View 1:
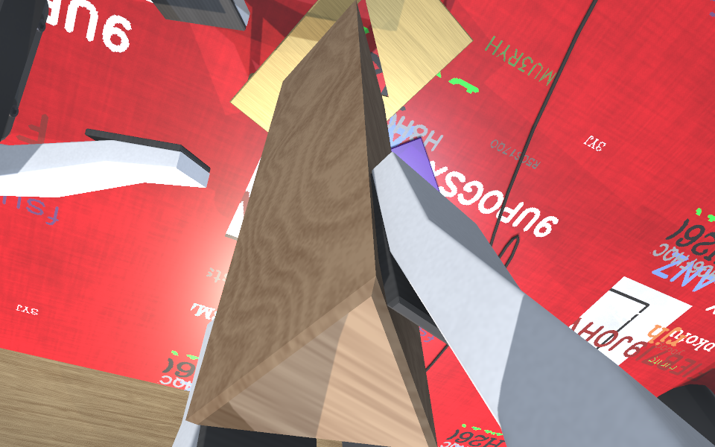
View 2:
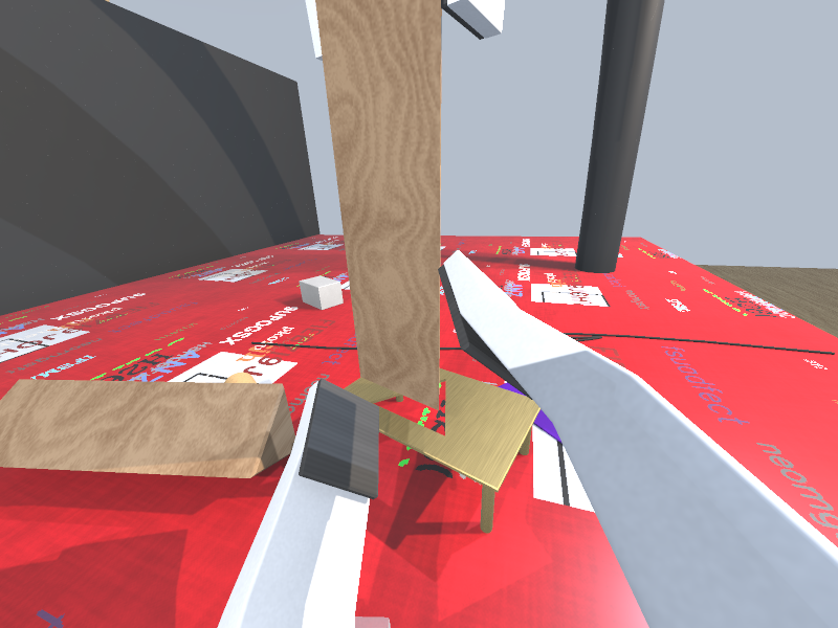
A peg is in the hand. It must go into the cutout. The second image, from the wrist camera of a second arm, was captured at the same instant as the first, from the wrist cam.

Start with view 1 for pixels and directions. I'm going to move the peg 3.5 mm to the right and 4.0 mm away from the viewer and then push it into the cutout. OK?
Not yet. Swing the peg's tail end 3 degrees to the right, pivoting on its leading end. Then make that move, and slide it straight in.
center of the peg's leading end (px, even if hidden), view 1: [341, 63]
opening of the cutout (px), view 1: [348, 58]
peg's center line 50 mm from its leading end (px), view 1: [339, 115]
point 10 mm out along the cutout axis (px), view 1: [350, 65]
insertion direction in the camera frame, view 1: [-0.07, -0.59, 0.80]
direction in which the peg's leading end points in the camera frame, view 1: [-0.02, -0.60, 0.80]
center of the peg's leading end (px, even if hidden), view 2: [412, 380]
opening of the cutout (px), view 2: [419, 403]
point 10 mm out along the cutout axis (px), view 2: [419, 386]
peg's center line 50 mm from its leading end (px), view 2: [409, 279]
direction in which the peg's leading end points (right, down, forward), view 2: [0.02, 0.91, 0.42]
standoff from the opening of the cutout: 16.8 mm
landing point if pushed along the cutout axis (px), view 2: [414, 409]
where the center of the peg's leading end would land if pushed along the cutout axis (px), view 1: [339, 50]
